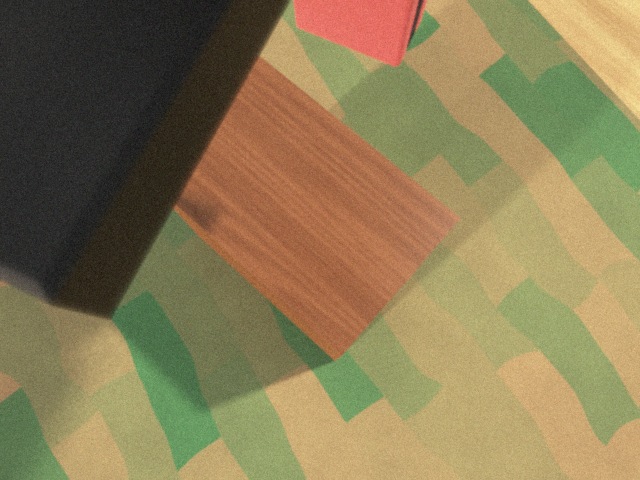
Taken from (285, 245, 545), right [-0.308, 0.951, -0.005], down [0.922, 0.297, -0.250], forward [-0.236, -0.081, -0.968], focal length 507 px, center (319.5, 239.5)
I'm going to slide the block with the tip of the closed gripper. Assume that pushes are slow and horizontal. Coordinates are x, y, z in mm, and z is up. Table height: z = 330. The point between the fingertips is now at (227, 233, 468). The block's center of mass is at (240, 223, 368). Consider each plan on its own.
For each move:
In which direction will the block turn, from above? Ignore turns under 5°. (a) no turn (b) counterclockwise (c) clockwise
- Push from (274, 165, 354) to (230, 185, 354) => c
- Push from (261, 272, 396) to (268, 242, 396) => c
